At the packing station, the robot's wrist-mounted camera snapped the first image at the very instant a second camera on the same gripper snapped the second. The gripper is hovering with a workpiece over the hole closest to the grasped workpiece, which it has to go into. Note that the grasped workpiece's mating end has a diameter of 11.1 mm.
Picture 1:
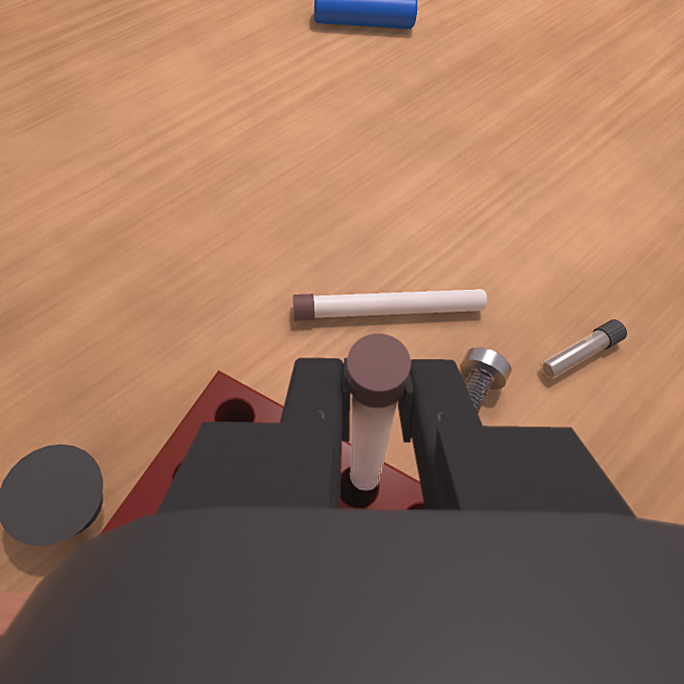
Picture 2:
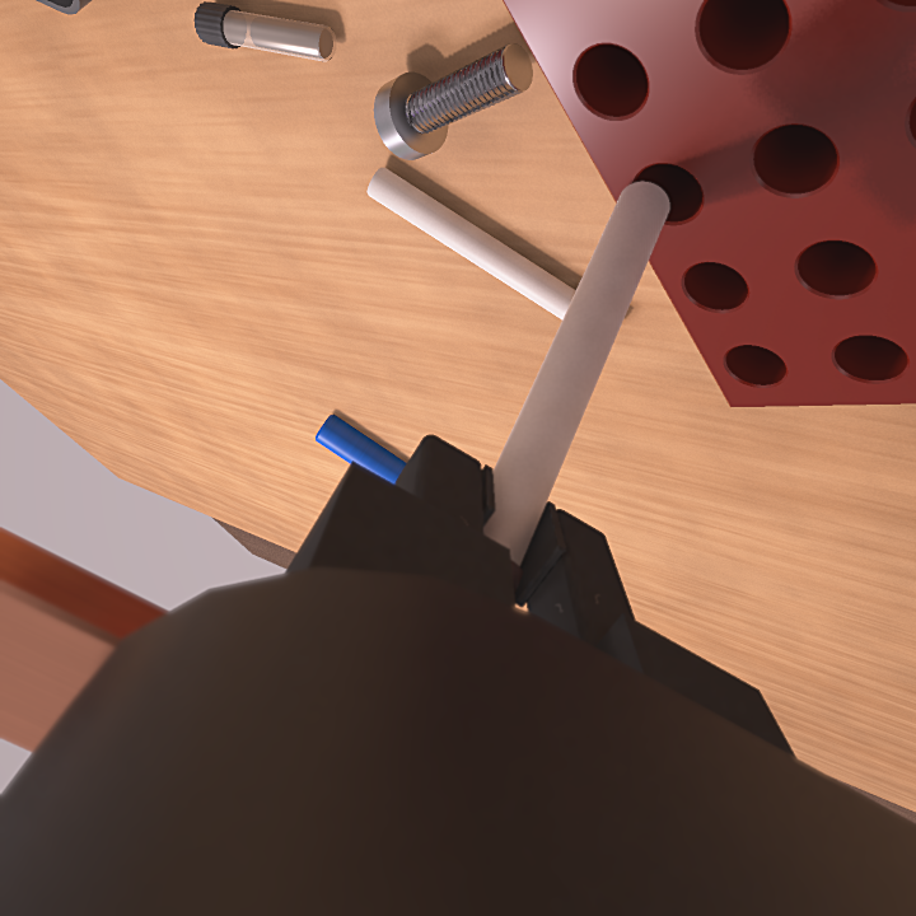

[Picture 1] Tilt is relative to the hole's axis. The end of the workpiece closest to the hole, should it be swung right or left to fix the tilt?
It should be swung left.

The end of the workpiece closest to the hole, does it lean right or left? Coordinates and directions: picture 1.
It leans right.

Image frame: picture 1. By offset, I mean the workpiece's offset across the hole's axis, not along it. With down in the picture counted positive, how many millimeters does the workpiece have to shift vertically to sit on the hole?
3.9 mm

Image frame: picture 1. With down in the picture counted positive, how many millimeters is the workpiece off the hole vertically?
-3.9 mm

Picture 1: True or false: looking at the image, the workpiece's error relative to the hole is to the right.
True

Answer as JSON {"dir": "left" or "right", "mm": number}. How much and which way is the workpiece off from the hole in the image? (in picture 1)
{"dir": "right", "mm": 2.7}
